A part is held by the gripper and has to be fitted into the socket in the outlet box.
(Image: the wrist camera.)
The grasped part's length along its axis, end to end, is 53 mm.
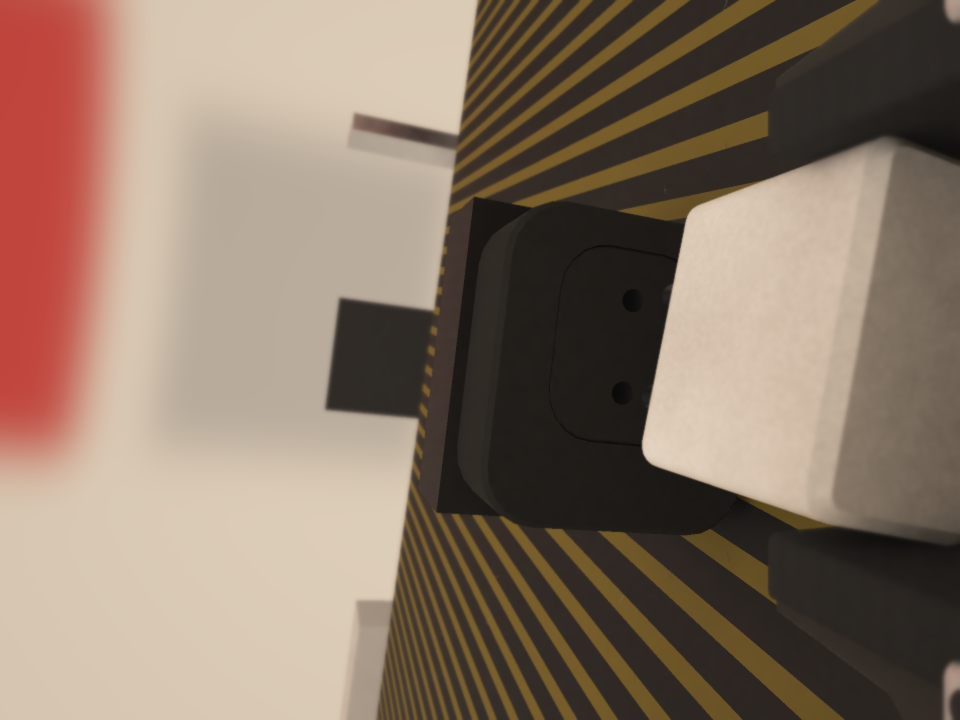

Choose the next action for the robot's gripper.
Turn the part 5.5° counterclockwise, as seen from its rear end. Then guide it straight in.
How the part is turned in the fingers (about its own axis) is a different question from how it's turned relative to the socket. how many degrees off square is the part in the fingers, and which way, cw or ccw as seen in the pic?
12.7° cw
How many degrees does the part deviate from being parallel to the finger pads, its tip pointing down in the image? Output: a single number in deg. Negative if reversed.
0.0
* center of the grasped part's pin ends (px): (661, 346)
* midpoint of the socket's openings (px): (627, 346)
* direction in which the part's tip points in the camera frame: [-0.26, -0.01, 0.97]
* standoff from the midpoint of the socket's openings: 12.3 mm
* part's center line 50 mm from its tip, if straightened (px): (911, 345)
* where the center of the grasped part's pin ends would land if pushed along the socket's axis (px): (628, 346)
